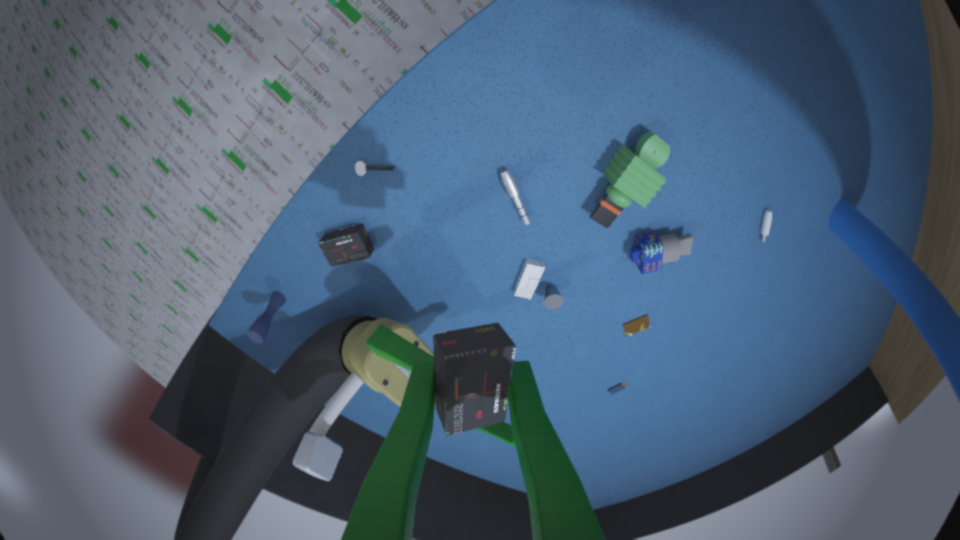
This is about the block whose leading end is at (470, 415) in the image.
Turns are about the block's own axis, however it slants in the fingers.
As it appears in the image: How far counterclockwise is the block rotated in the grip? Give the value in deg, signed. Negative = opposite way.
20
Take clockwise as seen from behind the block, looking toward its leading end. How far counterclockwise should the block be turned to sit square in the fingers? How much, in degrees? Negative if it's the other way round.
-20
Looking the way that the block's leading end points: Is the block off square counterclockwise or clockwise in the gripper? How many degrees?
counterclockwise, 20°
